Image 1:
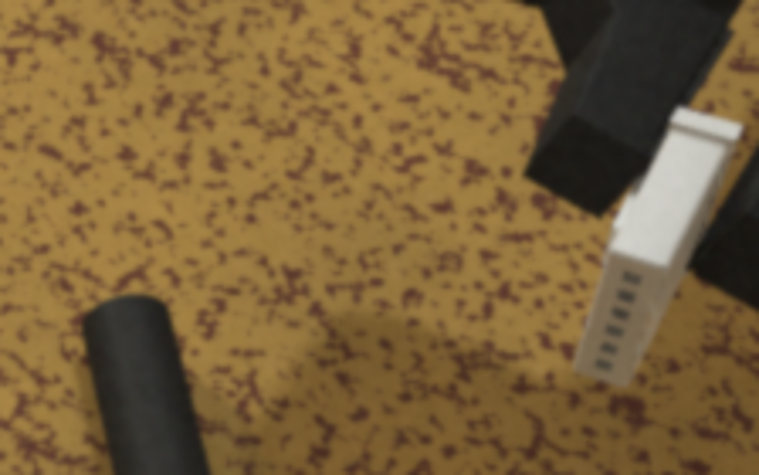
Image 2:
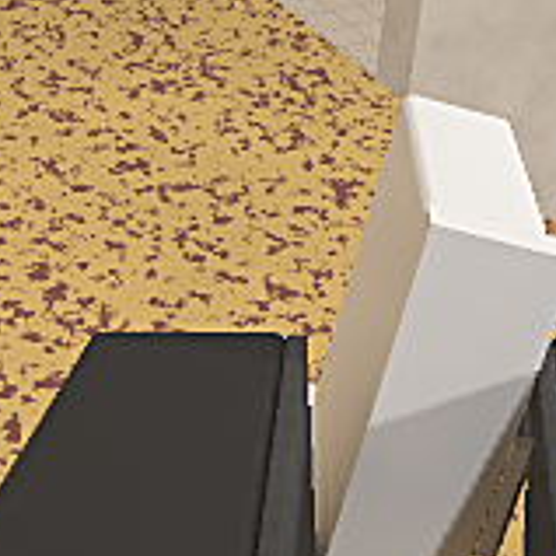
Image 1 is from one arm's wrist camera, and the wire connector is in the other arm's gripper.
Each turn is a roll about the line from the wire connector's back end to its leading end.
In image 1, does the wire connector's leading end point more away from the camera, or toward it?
toward
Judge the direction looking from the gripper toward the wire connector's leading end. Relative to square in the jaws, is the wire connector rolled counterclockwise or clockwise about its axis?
clockwise
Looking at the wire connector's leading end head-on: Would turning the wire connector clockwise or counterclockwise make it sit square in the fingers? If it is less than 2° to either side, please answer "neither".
clockwise
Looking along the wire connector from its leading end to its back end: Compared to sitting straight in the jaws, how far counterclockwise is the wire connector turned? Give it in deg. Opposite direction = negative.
17
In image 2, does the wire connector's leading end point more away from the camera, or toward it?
away
